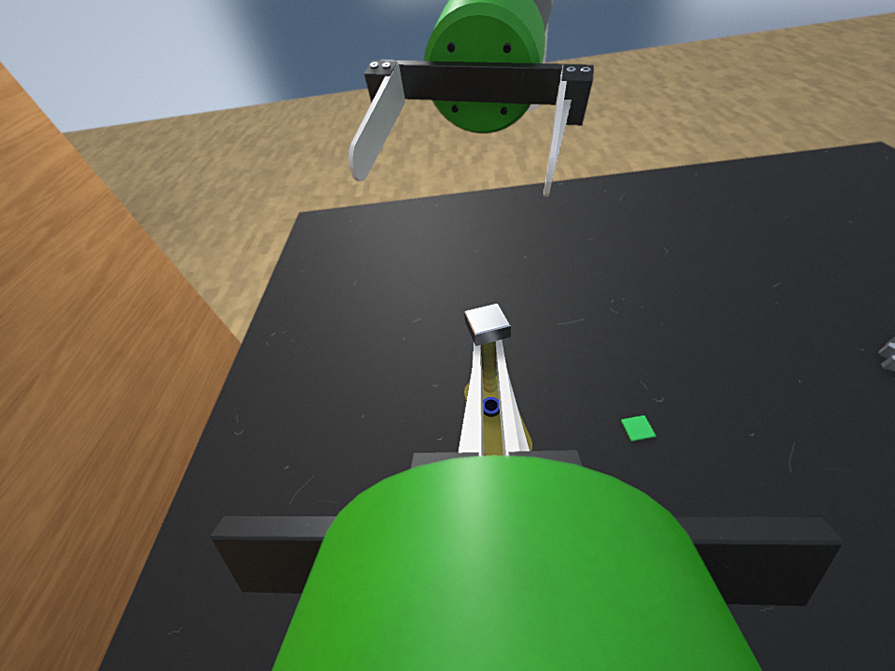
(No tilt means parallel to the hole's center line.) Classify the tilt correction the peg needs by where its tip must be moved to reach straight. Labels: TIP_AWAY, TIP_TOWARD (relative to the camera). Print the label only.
TIP_AWAY
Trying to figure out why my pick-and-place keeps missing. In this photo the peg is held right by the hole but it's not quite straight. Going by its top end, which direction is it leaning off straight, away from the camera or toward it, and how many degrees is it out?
Away from the camera, 6°
